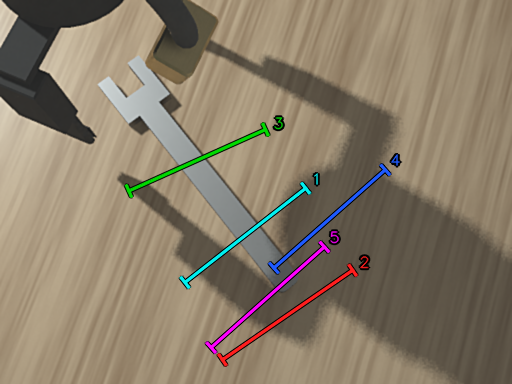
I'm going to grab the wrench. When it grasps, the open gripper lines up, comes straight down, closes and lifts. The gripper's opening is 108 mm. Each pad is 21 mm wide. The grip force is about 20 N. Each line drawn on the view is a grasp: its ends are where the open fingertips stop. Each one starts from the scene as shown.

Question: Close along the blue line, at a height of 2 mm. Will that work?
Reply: No

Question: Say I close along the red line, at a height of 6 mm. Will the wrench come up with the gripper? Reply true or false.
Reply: false

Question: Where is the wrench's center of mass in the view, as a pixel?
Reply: (193, 165)
